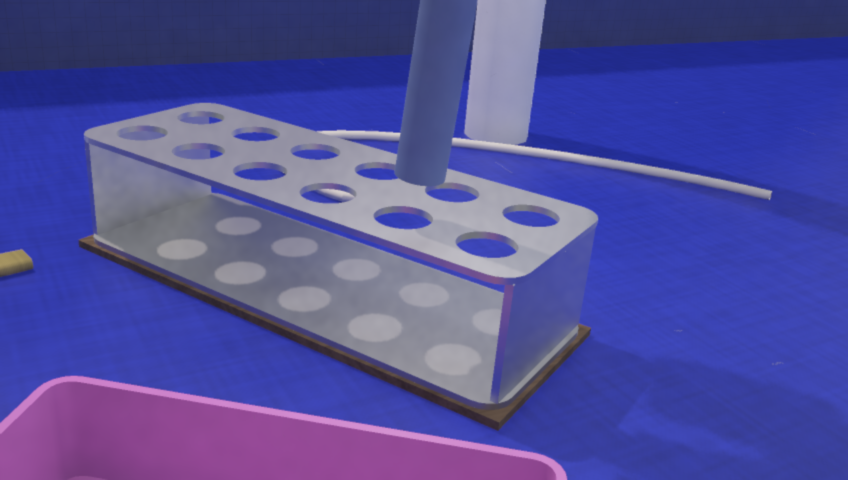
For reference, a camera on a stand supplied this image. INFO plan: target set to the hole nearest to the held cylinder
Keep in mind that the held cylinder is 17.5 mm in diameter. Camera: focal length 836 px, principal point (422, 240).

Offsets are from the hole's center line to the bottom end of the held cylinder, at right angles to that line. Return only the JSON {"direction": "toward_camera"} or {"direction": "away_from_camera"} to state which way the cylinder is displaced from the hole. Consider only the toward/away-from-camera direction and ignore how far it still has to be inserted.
{"direction": "toward_camera"}

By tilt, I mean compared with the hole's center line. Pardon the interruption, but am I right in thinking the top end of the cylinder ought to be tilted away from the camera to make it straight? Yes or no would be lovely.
Yes

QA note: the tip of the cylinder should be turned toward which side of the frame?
Right

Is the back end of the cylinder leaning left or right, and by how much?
Right, 4°

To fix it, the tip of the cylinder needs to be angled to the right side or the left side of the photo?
It needs to be angled to the right side.

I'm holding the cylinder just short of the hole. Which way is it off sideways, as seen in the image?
Right.

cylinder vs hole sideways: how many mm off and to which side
4.6 mm, right

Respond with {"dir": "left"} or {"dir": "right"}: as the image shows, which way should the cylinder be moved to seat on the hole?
{"dir": "left"}
